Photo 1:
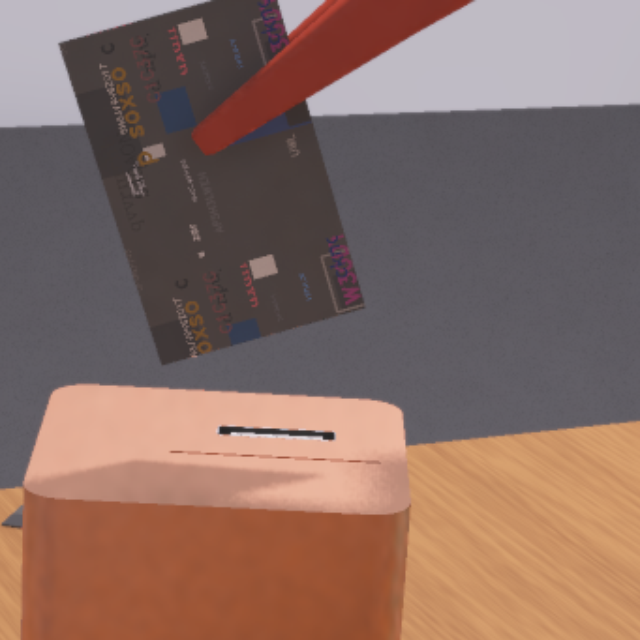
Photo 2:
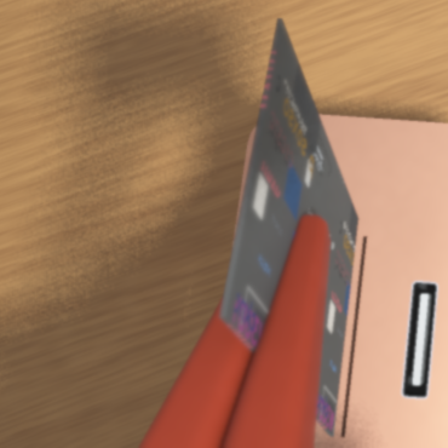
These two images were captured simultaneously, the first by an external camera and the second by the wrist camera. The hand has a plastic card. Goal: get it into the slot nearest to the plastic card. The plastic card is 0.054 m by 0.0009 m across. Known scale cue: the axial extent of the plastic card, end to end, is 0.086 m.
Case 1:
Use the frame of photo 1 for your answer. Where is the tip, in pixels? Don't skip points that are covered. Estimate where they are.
(263, 336)
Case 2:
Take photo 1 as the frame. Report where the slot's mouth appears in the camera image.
(275, 457)
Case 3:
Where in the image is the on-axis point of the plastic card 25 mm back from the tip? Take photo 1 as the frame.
(236, 245)
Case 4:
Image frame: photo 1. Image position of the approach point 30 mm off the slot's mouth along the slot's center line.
(281, 346)
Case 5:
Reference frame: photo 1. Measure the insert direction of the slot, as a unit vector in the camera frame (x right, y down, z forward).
[-0.08, 0.94, 0.34]
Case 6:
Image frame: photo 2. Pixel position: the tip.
(345, 320)
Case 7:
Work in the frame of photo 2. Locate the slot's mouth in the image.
(354, 334)
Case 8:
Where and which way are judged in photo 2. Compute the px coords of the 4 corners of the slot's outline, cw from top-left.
(362, 239), (366, 240), (345, 433), (341, 433)
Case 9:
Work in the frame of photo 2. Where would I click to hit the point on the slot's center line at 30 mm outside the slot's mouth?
(330, 338)
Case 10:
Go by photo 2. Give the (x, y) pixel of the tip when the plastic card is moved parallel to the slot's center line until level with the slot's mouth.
(368, 318)
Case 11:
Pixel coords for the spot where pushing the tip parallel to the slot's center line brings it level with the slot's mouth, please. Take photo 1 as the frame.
(257, 451)
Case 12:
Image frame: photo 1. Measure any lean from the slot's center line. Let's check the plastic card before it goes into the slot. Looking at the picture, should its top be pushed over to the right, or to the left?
Right
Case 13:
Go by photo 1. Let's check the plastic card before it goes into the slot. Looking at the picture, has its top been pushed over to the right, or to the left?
Left
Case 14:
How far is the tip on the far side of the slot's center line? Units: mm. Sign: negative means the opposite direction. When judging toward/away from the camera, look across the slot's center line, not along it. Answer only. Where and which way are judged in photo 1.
3
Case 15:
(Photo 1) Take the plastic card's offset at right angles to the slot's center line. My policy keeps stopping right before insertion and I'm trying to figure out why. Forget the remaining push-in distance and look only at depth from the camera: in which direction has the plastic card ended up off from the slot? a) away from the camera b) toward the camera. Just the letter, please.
a
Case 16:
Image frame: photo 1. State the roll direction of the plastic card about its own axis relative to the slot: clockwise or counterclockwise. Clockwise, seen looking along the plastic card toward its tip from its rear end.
counterclockwise
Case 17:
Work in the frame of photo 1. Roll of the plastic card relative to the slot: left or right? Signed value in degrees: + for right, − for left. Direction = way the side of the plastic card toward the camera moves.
4
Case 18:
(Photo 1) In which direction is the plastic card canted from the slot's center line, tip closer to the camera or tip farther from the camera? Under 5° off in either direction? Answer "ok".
ok
